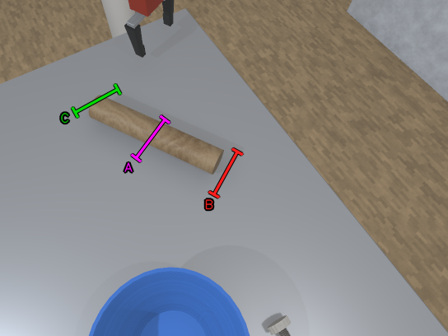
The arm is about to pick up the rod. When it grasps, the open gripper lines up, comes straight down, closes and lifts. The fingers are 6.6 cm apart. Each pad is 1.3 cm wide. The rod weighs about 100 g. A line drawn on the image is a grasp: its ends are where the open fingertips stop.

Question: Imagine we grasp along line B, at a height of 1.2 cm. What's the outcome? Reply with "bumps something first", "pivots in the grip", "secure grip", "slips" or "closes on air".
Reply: closes on air
